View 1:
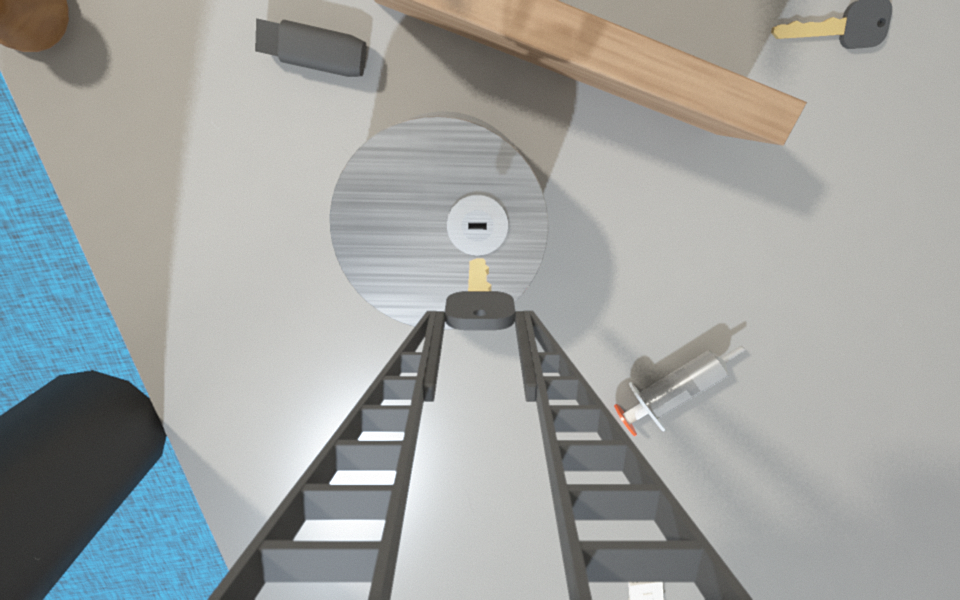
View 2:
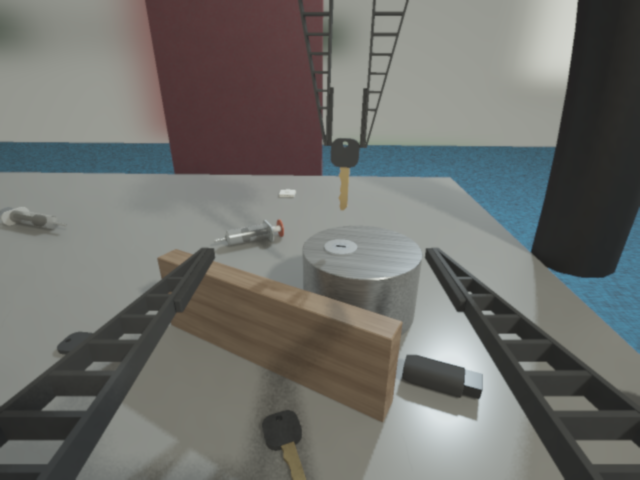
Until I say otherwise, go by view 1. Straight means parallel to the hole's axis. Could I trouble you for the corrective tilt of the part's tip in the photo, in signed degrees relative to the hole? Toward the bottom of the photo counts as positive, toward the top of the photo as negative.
+2°

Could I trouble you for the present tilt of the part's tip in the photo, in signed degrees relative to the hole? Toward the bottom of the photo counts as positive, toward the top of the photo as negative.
-2°

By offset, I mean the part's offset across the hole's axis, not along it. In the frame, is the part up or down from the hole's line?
It's down from the line in the frame.

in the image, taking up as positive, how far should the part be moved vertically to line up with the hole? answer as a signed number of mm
+6.8 mm
